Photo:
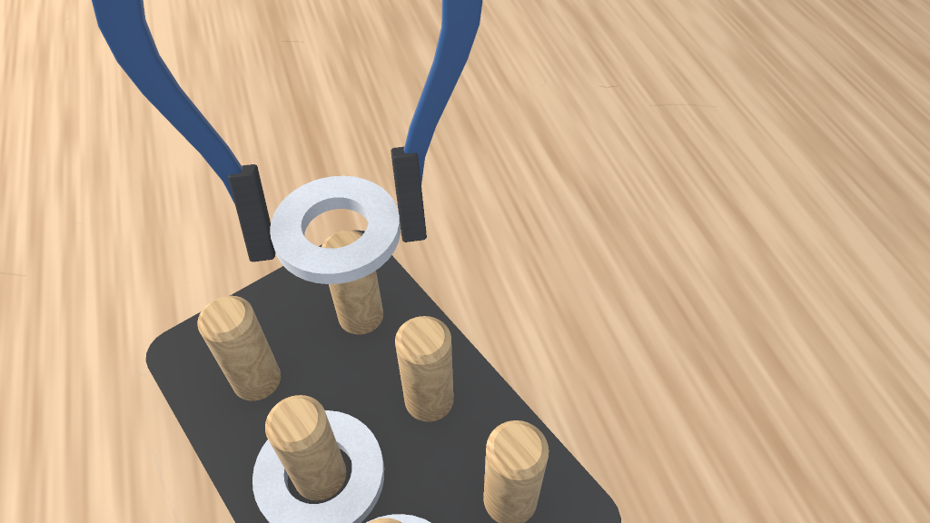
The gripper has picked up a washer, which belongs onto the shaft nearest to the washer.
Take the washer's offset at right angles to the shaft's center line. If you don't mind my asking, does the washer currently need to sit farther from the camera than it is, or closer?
closer
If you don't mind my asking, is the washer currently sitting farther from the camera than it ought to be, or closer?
farther
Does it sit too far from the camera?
Yes.
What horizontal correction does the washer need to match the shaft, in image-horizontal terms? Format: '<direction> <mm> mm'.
right 1.5 mm
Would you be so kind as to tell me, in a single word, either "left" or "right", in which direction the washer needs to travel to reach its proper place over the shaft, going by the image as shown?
right
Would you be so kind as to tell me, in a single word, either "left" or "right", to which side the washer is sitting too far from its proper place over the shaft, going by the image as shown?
left
